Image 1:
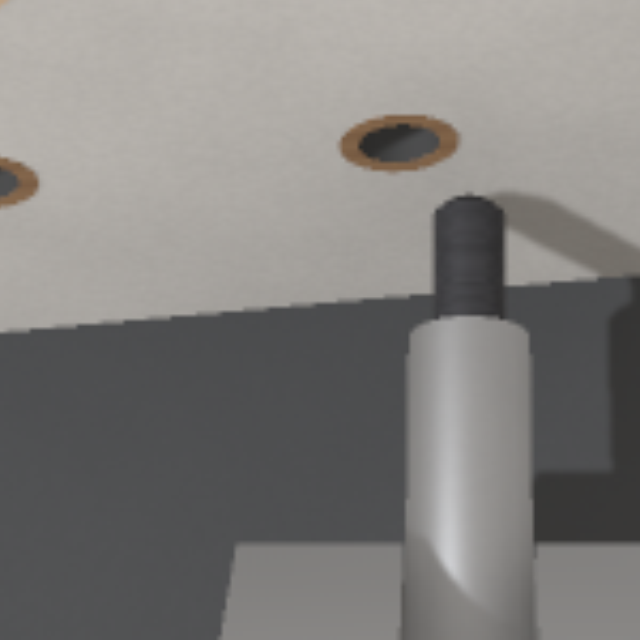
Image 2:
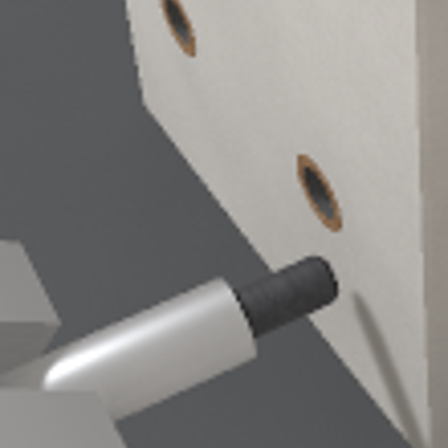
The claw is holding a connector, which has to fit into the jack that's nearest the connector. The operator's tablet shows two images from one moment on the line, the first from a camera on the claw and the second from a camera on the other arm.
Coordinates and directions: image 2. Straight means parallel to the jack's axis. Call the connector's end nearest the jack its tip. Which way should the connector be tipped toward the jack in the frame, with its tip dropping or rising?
rising
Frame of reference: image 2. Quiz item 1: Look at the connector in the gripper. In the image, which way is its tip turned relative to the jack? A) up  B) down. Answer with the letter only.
B
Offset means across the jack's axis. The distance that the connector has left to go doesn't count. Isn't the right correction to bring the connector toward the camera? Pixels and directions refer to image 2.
Yes
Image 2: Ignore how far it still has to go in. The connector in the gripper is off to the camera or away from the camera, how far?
Away from the camera, 3.2 mm.
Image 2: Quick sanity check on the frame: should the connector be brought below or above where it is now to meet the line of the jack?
Above
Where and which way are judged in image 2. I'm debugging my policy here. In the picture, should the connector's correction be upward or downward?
Upward
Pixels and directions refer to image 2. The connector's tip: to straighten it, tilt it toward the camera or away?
Away, by 3°.
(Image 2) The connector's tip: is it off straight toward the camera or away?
Toward, by 3°.
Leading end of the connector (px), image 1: [469, 206]
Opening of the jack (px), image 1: [399, 143]
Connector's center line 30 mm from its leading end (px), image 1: [469, 592]
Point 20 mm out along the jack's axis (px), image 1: [415, 397]
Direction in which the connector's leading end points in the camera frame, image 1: [0.00, -0.88, 0.47]
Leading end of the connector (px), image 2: [330, 275]
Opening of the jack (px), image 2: [318, 193]
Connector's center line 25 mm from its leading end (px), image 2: [114, 373]
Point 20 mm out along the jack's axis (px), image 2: [149, 278]
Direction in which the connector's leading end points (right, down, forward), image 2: [0.82, -0.37, 0.43]
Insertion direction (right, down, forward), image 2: [0.78, -0.41, 0.47]
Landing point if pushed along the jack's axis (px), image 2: [346, 267]
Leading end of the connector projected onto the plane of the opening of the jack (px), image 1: [467, 183]
